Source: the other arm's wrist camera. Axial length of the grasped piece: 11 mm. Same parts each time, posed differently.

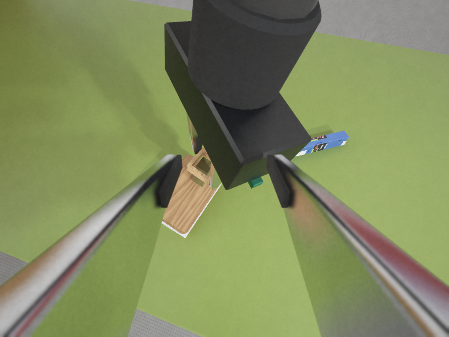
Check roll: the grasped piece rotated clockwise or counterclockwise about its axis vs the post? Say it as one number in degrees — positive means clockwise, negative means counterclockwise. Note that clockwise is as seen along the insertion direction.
+2
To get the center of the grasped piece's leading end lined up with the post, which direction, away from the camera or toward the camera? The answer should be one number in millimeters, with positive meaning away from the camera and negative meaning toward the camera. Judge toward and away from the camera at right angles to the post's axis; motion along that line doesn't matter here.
+5.5
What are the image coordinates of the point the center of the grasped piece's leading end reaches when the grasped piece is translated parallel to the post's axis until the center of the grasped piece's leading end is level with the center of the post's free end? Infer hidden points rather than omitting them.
[204, 168]

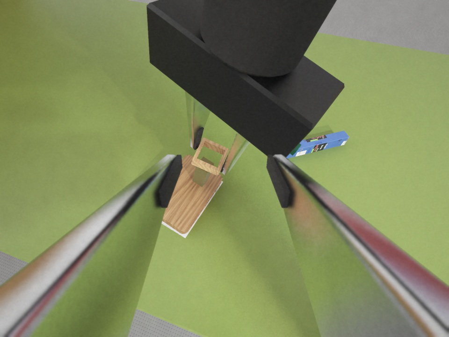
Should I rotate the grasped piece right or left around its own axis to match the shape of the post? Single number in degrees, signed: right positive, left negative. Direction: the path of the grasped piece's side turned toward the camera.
-12
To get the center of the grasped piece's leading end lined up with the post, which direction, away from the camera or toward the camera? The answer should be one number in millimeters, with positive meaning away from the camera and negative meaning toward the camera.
+2.3
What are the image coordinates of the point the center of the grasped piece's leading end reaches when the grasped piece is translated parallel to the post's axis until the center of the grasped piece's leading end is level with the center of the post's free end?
[206, 166]

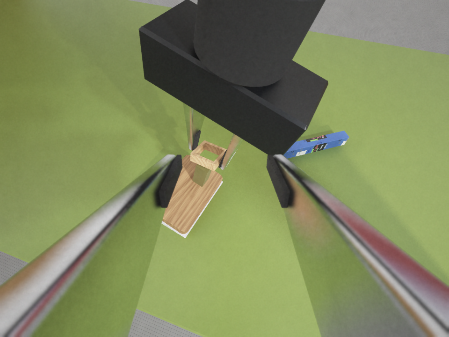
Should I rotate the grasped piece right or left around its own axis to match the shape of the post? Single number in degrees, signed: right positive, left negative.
-1
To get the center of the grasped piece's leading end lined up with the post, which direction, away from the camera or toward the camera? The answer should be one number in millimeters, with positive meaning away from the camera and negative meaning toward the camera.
-4.1
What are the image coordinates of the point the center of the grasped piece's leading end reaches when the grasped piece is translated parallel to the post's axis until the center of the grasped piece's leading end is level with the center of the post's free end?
[207, 162]

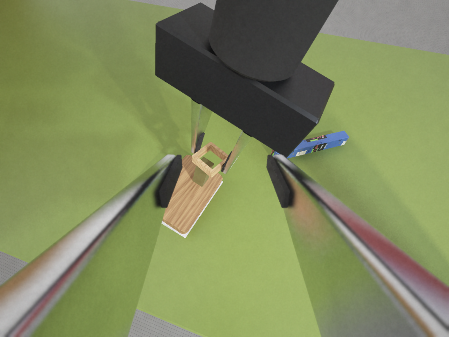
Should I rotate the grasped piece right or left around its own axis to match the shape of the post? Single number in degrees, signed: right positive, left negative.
+11
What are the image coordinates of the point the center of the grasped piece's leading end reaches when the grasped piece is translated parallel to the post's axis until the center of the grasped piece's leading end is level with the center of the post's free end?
[209, 165]

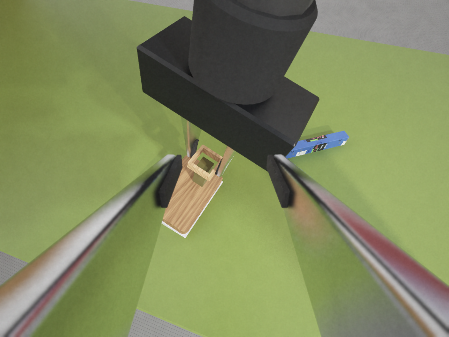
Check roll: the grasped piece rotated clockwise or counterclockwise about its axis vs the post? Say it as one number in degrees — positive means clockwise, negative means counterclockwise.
0
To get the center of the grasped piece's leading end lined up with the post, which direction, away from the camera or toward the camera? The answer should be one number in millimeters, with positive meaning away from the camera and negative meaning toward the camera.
0.0
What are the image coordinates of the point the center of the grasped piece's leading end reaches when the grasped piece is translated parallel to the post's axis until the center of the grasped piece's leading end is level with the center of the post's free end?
[205, 164]

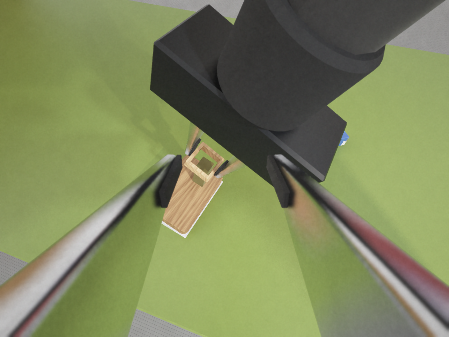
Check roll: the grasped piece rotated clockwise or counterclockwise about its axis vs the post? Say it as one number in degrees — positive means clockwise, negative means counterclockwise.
+1
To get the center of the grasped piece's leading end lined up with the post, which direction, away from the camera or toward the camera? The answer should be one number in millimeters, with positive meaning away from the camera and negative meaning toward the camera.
+7.7
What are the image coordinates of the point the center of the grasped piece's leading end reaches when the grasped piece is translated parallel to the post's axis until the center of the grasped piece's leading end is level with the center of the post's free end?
[201, 169]

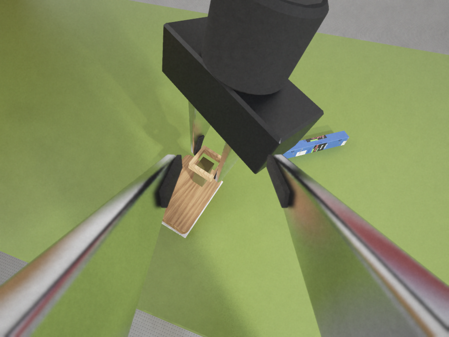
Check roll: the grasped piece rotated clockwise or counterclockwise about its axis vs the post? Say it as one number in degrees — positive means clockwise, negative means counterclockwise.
0
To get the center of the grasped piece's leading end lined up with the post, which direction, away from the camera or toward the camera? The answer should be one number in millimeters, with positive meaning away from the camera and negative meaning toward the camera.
+0.8
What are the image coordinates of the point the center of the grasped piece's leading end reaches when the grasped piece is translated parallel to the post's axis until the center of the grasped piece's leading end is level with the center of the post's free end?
[206, 165]

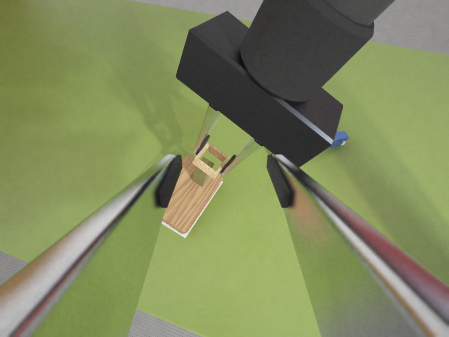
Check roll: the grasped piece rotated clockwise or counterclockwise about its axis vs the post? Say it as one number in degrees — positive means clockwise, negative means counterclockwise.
0
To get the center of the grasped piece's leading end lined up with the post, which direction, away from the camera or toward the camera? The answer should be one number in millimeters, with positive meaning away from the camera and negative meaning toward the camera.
-2.5
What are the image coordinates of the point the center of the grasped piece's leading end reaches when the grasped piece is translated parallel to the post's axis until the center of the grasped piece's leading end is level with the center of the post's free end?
[209, 164]
